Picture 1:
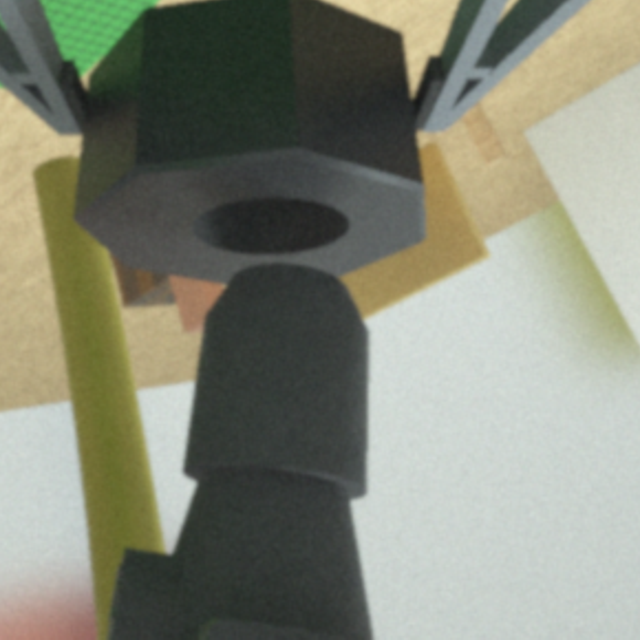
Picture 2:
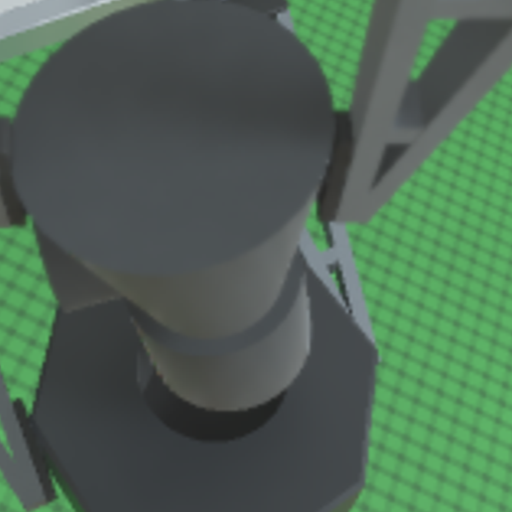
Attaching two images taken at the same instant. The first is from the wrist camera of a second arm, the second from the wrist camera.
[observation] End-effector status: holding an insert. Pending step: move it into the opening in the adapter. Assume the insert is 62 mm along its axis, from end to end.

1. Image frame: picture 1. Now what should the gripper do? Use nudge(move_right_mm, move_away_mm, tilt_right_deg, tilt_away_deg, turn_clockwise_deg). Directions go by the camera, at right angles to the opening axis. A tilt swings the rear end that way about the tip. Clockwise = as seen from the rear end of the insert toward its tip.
nudge(-2.5, -1.4, 7, 6, 0)
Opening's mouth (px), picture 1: (270, 228)
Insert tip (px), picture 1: (289, 288)
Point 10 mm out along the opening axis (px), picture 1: (272, 291)
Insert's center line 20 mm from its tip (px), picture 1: (278, 426)
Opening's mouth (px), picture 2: (212, 366)
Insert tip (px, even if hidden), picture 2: (233, 348)
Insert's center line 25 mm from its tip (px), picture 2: (212, 277)
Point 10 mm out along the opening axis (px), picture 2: (214, 344)
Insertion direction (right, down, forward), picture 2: [0.03, 0.49, 0.87]
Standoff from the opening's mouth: 9.1 mm
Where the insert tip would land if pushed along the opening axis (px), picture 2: (230, 367)
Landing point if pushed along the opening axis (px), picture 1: (286, 231)
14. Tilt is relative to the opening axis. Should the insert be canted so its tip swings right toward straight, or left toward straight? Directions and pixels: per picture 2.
Left
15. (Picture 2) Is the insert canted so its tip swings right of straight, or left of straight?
Right
